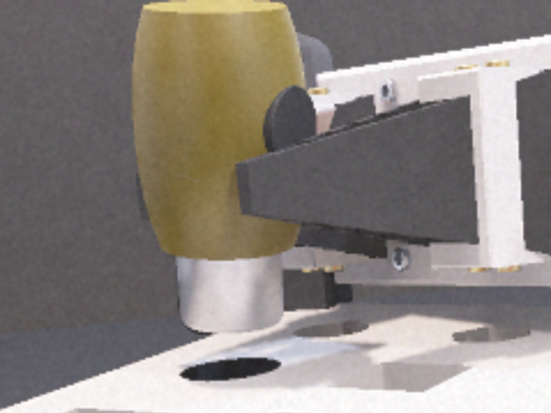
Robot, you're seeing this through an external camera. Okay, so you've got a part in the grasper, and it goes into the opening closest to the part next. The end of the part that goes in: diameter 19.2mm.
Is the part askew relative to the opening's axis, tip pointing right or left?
left
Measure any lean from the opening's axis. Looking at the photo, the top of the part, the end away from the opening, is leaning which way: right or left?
right
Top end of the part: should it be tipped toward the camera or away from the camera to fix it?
away
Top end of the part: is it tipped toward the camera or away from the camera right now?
toward
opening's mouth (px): (230, 369)
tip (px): (232, 319)
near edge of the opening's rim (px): (231, 379)
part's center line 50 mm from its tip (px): (216, 36)
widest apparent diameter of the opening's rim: 103 px
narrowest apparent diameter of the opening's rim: 21 px
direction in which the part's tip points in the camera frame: [0.00, 0.90, 0.43]
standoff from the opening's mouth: 9.6 mm
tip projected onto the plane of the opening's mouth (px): (239, 369)
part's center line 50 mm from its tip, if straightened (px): (197, 35)
